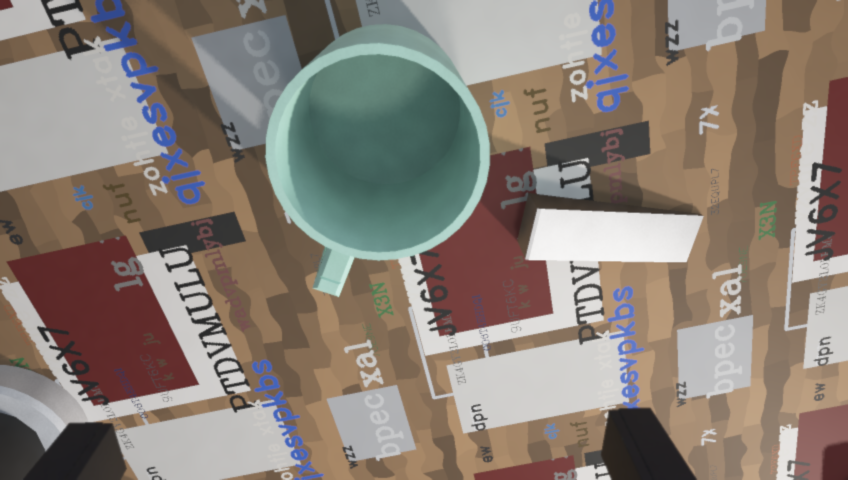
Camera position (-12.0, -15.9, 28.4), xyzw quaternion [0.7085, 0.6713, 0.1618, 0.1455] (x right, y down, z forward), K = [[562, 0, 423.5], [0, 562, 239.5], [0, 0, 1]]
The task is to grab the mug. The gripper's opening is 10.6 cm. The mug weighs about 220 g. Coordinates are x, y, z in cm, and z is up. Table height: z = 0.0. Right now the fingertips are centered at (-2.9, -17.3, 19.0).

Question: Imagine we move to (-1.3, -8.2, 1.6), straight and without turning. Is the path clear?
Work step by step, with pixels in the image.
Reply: Path of the gripper's tip: (365, 438) to (566, 198)
Height above the table: 19.0 cm to 1.6 cm
After 11.9 cm, a finger hits the mug at (388, 250).
Answer: No

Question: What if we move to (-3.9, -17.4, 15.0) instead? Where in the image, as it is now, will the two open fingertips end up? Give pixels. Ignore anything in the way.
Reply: (176, 306) and (560, 298)

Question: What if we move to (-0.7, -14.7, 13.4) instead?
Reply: (298, 358) and (621, 351)
